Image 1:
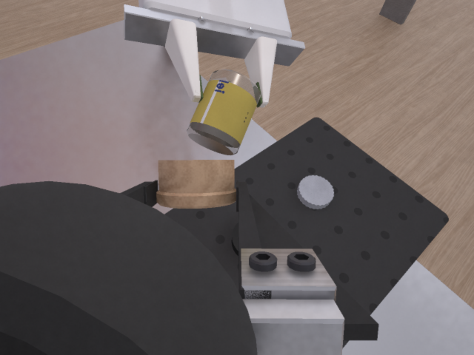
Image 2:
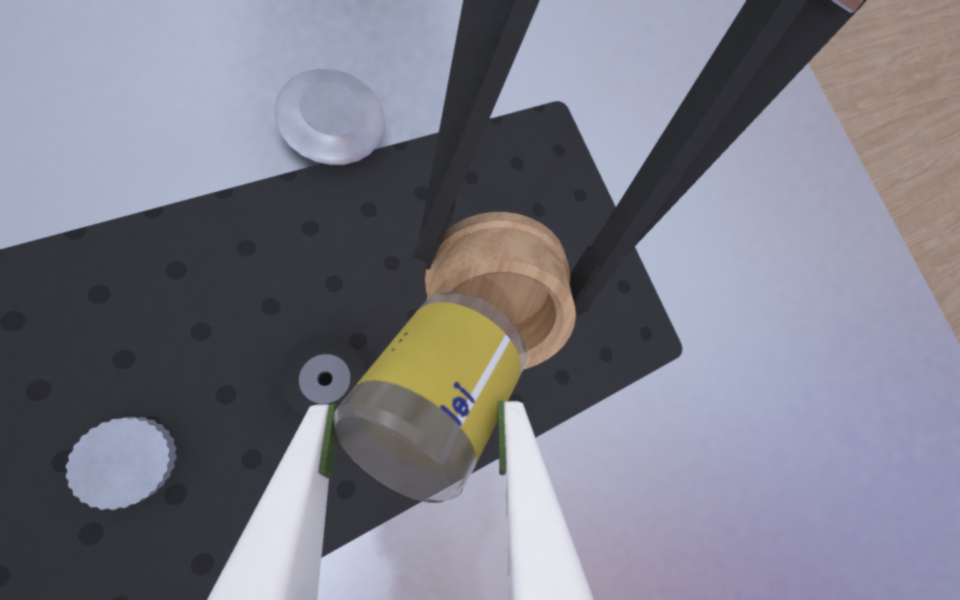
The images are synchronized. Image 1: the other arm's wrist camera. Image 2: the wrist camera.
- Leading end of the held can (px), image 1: (210, 145)
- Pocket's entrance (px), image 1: (196, 159)
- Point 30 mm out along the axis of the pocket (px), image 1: (195, 112)
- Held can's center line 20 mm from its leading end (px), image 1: (222, 117)
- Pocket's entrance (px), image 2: (500, 322)
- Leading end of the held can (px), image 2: (473, 335)
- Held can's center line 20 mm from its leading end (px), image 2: (441, 385)
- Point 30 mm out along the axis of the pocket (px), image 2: (504, 399)
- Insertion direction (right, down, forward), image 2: [-0.01, -0.64, 0.77]
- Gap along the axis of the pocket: 9.3 mm
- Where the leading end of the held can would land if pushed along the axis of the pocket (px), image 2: (473, 314)
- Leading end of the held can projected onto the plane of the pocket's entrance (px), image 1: (211, 159)
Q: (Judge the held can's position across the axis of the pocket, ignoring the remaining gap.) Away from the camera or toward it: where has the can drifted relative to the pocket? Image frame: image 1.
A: Toward it
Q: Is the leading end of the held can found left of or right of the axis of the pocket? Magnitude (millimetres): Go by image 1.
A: 9.0 mm right
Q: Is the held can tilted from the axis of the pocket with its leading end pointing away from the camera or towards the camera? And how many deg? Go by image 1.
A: 9° towards
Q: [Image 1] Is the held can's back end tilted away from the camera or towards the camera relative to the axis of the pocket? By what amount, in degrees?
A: 9° away
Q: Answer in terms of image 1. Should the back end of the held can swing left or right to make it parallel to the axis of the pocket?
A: Left
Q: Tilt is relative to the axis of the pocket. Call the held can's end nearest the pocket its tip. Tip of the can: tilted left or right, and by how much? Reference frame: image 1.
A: Left by 24°
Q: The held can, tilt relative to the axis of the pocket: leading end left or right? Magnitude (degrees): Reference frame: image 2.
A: 25° right
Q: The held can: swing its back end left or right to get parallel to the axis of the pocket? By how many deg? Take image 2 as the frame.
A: 25° right
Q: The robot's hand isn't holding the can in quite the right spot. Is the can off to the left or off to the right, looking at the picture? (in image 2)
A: It's off to the left.
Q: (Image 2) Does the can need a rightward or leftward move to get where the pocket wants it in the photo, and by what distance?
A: Rightward, 8.1 mm
